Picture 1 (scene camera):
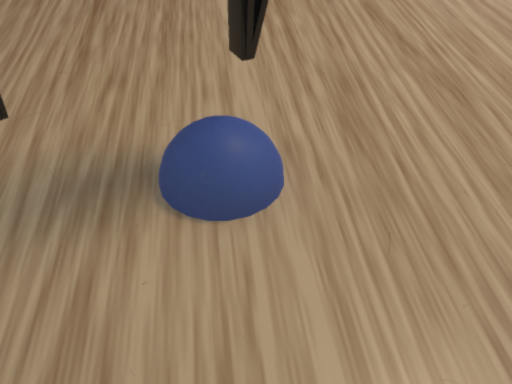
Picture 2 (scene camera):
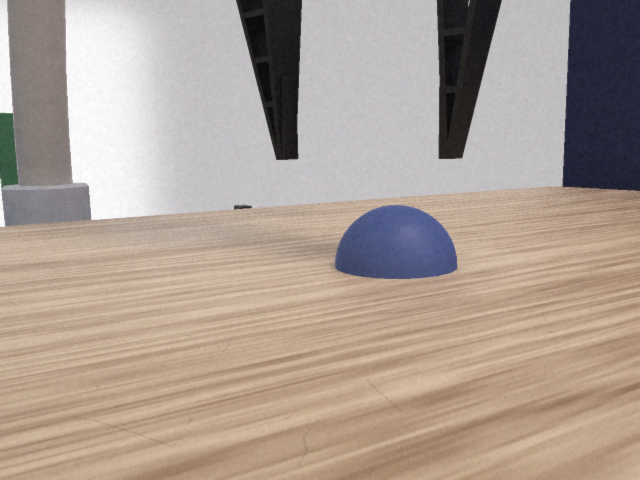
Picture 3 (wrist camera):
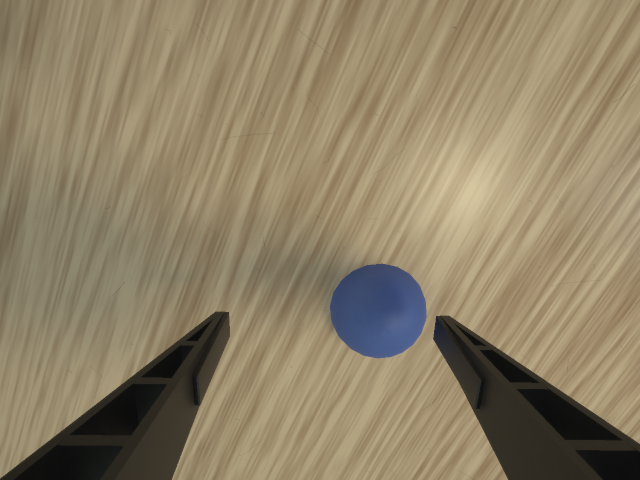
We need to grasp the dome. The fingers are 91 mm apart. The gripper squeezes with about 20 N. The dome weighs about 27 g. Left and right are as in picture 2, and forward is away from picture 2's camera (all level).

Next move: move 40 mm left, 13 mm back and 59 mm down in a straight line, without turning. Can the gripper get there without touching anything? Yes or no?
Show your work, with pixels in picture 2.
Path of the gripper's tip: (360, 159) to (282, 281)
Height above the table: 48 mm to -10 mm
After 27 mm, a finger hits the dome at (410, 208).
Answer: No
